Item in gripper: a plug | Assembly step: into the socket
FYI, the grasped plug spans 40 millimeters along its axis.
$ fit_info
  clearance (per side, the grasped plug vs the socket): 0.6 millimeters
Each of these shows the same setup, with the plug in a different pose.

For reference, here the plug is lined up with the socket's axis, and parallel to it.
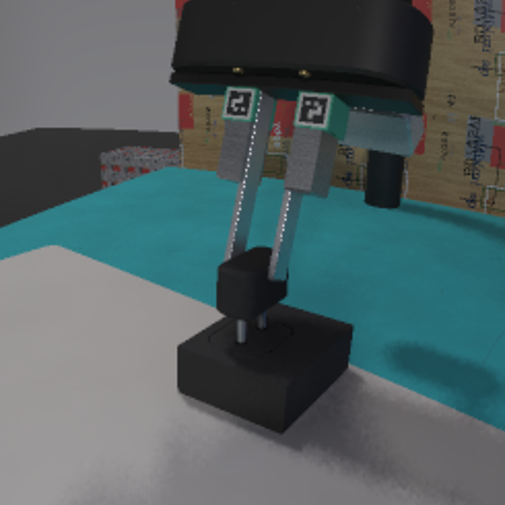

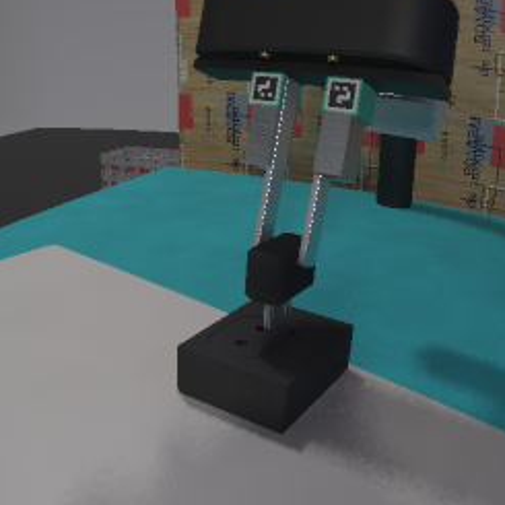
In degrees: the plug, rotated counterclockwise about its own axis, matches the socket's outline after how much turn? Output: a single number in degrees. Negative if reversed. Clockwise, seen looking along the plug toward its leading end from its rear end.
0
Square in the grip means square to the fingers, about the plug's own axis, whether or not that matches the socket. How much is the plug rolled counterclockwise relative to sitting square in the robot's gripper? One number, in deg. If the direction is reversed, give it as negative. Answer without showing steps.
0
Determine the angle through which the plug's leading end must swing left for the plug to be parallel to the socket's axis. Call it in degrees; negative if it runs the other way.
-2
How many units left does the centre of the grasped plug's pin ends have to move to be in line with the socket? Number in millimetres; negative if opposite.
12

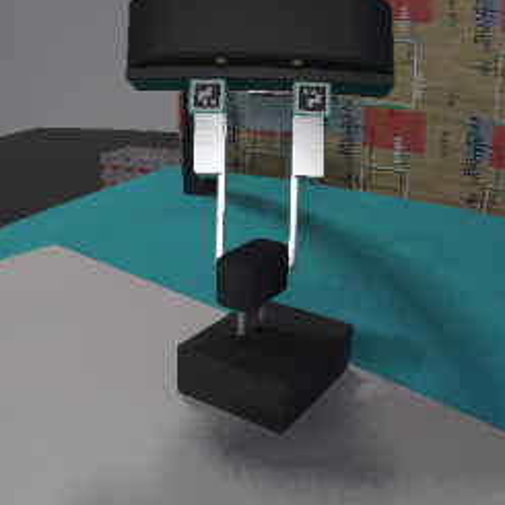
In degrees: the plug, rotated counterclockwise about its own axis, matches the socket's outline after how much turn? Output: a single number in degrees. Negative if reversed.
0
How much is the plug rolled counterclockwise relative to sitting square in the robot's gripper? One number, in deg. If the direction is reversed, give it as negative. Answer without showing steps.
-29
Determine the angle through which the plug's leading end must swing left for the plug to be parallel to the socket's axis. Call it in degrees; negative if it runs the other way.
0
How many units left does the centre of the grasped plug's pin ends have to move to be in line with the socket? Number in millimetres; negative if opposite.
0
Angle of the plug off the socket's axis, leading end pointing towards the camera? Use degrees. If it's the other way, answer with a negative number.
0

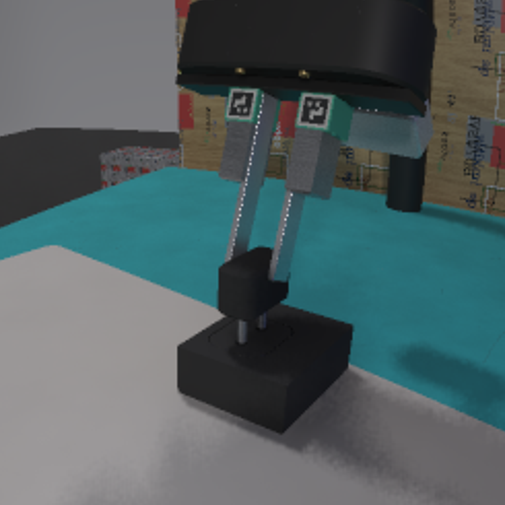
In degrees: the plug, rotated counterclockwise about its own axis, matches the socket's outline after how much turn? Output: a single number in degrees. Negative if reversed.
0
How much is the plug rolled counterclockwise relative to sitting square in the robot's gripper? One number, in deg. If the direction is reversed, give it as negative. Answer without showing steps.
3
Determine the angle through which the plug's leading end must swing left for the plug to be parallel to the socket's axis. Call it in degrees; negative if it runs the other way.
0
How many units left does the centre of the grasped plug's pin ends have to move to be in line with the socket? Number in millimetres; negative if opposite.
0
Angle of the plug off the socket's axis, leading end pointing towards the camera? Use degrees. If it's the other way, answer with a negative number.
0

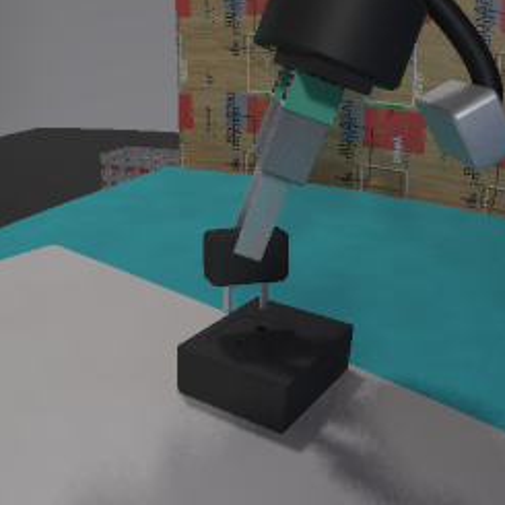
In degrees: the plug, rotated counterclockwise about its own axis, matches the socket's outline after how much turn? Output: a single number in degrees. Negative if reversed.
41
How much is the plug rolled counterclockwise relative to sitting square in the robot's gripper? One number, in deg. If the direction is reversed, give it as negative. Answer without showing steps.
14
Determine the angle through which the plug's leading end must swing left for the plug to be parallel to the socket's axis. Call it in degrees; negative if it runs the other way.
2
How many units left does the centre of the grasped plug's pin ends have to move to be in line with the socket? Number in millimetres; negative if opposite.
-3
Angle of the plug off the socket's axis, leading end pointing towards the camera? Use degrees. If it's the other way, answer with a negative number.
6

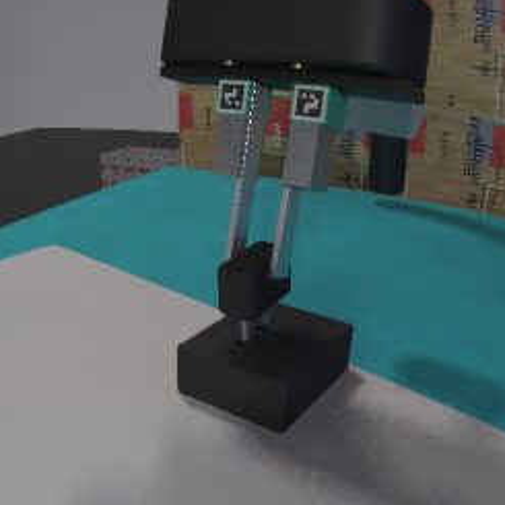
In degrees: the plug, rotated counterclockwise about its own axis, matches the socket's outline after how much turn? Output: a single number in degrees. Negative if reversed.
0
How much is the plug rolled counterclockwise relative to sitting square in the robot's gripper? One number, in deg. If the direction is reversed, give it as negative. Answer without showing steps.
0
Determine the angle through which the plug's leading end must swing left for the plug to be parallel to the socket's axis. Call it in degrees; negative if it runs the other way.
2
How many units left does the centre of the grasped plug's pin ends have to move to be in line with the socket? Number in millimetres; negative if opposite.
2
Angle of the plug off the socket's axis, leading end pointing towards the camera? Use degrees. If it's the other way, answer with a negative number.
-4

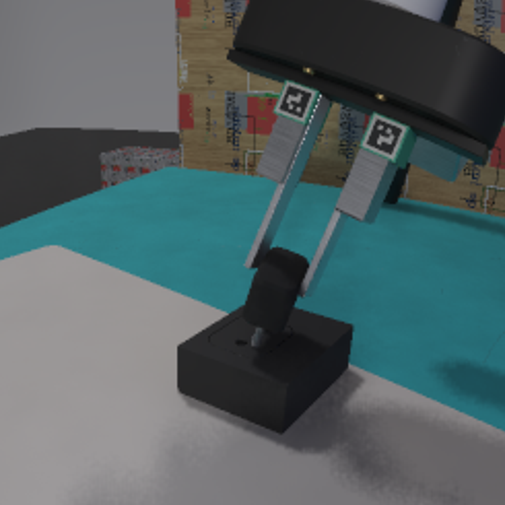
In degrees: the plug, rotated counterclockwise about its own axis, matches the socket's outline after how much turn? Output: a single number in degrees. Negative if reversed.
-18
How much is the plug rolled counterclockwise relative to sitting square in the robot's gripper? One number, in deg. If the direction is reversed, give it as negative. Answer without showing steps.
18
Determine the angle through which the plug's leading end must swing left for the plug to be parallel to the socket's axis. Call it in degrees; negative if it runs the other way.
-14
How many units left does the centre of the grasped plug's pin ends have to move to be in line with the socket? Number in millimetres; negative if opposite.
4
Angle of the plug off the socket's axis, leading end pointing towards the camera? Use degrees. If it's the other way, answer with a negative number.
-8

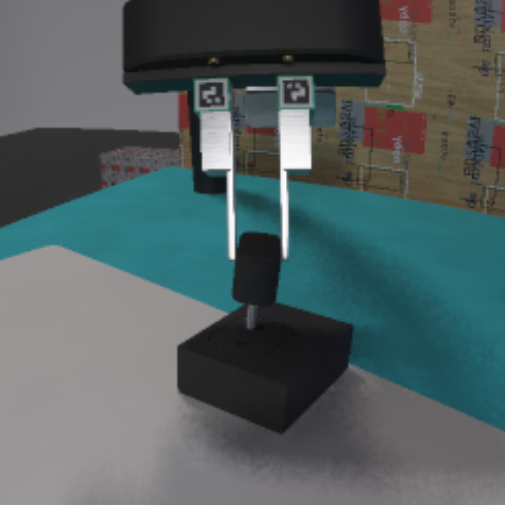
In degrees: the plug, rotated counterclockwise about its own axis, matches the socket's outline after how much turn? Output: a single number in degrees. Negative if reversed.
-28
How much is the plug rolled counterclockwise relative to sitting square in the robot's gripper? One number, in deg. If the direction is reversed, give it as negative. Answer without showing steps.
0
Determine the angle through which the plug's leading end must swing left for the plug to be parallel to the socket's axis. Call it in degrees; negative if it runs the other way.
-4
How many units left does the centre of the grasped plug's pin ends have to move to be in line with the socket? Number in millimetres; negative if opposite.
0
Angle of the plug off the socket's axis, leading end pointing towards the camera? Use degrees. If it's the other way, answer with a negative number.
0
